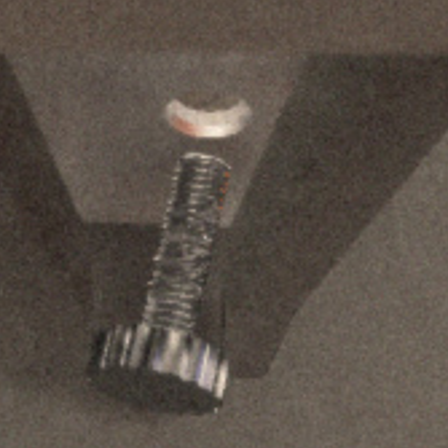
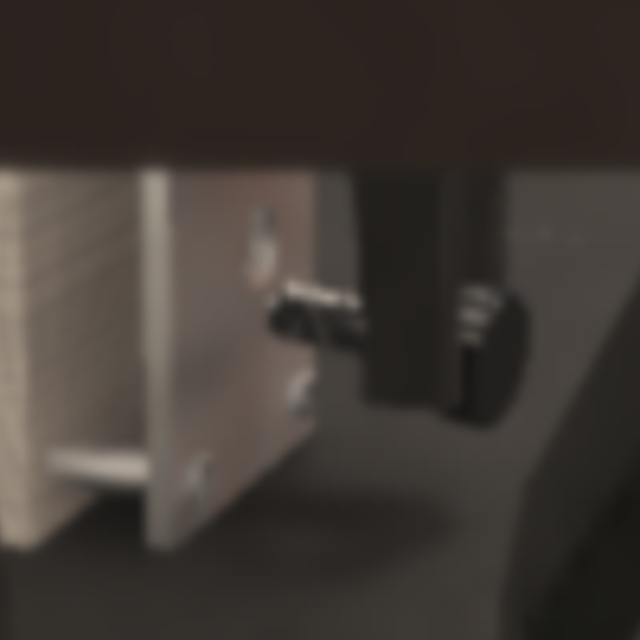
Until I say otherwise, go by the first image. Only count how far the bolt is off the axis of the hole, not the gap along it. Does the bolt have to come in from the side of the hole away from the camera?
Yes

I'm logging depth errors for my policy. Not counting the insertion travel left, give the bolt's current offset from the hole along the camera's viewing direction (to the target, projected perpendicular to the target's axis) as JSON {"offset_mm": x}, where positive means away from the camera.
{"offset_mm": 6.8}

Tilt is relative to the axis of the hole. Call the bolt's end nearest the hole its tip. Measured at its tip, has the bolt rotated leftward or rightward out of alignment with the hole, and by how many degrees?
Rightward, 9°

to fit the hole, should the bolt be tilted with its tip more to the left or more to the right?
left

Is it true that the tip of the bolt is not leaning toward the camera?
No

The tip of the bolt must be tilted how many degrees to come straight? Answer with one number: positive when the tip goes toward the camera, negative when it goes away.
-3°

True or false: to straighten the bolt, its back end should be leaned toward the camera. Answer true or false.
true
